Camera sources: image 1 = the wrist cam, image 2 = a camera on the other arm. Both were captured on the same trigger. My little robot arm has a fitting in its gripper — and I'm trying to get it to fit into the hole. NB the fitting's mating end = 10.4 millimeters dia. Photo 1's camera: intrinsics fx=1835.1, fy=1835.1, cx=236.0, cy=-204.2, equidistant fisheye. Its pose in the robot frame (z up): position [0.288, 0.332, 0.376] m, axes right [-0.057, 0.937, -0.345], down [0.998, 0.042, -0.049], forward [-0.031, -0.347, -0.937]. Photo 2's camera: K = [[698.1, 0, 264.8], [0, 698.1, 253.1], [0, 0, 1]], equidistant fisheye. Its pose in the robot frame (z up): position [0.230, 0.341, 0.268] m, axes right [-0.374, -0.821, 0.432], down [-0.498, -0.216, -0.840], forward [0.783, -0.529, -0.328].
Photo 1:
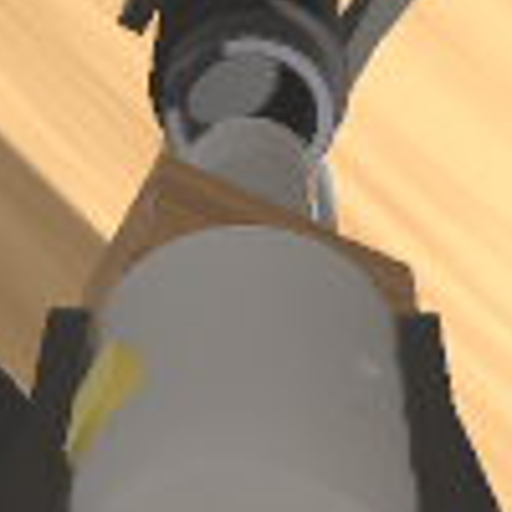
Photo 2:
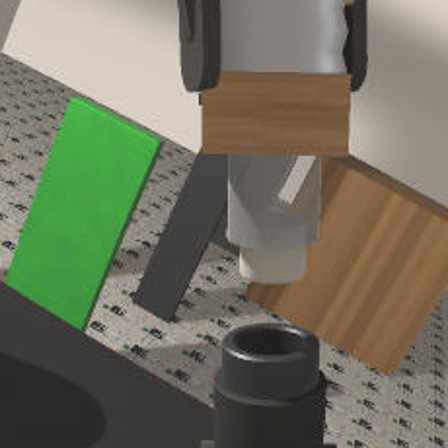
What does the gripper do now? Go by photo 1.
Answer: It's lined up and straight, so push it straight in.
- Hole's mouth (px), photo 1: (249, 117)
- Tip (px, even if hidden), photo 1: (248, 169)
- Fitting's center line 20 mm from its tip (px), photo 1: (246, 280)
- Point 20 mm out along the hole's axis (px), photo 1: (247, 214)
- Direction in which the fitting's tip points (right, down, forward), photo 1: [0.01, -0.23, 0.97]
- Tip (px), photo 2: (272, 274)
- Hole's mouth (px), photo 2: (271, 340)
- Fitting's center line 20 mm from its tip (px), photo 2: (274, 148)
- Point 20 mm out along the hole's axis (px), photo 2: (273, 220)
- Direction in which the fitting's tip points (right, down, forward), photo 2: [-0.02, 0.96, 0.27]
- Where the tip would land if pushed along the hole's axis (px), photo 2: (271, 340)
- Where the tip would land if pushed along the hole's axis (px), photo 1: (249, 117)
